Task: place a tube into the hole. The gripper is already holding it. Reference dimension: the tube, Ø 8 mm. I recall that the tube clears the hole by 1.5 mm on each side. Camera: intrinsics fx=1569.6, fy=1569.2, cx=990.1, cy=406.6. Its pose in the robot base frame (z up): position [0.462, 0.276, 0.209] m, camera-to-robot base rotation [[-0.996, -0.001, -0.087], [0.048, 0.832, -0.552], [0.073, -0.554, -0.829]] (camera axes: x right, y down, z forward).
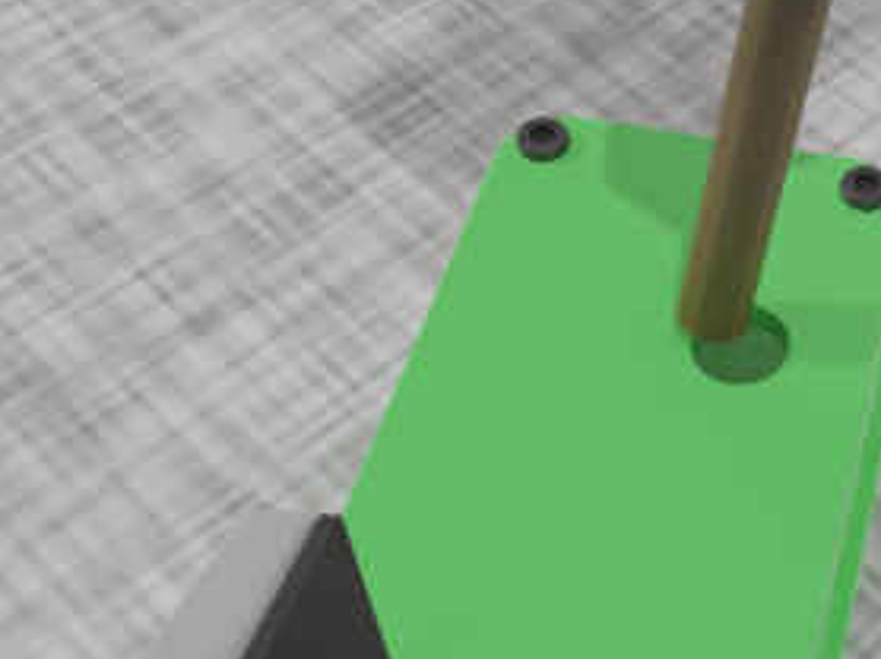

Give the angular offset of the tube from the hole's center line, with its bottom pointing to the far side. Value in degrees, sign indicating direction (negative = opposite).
-12

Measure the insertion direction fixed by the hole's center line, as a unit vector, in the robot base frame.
[0.00, 0.00, -1.00]

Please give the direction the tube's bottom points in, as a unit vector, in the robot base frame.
[0.23, 0.23, -0.95]

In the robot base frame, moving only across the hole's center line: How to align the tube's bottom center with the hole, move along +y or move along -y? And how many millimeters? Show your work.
Move right ≈ 2.8 mm, along [-0.99, -0.13, 0.00]
Move to the far side ≈ -2.8 mm, along [0.13, -0.99, 0.00]
y: 2.8 × -0.13 + -2.8 × -0.99 = 2.4 mm
So: +y, 2.4 mm

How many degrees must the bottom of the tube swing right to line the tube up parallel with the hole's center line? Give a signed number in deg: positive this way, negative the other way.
15

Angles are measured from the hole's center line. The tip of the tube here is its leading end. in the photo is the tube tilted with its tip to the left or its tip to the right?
left

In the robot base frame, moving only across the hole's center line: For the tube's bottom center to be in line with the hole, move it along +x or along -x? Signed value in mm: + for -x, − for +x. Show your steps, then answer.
Move right ≈ 2.8 mm, along [-0.99, -0.13, 0.00]
Move to the far side ≈ -2.8 mm, along [0.13, -0.99, 0.00]
x: 2.8 × -0.99 + -2.8 × 0.13 = -3.1 mm
So: 3.1

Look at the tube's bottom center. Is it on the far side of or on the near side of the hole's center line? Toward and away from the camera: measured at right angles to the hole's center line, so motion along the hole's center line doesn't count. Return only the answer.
far side
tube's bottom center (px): (712, 319)
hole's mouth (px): (740, 344)
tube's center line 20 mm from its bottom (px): (746, 174)
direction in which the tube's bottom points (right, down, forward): [-0.29, 0.71, 0.64]
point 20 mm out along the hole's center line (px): (729, 228)
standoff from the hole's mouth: 1.5 mm
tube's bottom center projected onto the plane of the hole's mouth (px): (713, 327)
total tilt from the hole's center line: 19°
